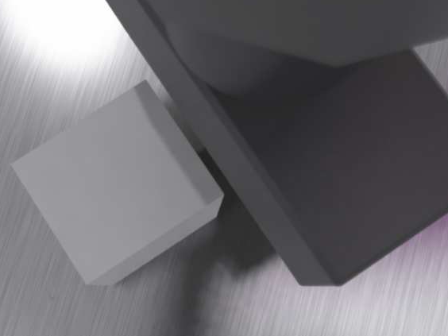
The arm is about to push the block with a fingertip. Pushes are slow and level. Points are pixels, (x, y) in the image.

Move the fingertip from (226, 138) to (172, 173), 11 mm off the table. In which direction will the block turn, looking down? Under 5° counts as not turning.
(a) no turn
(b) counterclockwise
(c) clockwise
a
